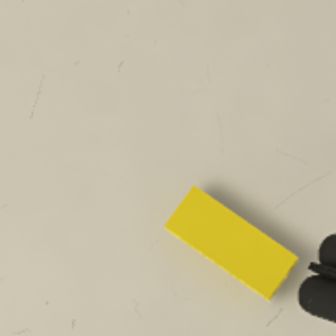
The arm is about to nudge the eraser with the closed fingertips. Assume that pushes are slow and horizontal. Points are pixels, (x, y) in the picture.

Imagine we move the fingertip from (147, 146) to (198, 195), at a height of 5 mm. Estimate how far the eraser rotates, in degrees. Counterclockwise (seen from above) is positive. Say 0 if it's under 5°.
0
